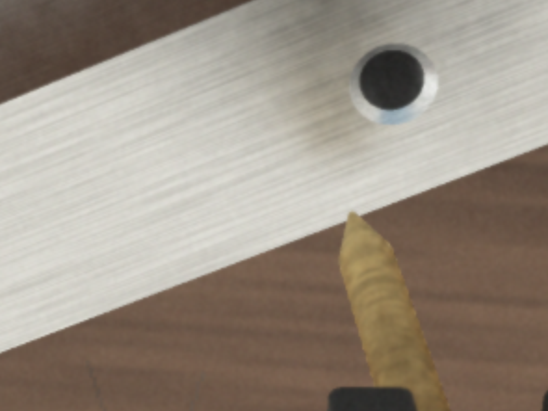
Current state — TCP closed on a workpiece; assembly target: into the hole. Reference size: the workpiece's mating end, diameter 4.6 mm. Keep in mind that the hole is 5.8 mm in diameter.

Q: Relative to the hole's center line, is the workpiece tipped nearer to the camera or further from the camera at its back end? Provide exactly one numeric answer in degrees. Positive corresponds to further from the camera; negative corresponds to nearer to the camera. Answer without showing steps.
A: 5

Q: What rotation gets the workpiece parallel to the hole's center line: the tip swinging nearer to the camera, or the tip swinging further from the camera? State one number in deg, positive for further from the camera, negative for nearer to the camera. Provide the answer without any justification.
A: 5

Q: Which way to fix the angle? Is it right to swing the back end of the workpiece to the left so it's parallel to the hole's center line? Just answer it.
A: yes

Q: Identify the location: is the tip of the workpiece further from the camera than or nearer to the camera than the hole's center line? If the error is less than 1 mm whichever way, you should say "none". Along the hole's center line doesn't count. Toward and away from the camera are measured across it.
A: further
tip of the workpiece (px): (352, 214)
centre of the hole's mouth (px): (393, 84)
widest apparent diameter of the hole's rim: 67 px
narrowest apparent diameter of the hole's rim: 60 px
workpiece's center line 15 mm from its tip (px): (385, 318)
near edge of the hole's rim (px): (385, 55)
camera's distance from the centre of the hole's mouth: 12.4 cm
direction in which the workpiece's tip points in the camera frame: [-0.07, -0.47, 0.88]
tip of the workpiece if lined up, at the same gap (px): (402, 111)
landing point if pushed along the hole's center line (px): (344, 184)
